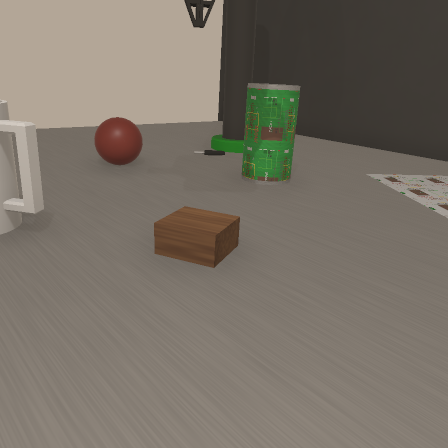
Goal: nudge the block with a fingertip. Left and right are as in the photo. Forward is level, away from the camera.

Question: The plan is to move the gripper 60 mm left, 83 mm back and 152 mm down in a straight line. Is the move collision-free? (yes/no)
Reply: yes
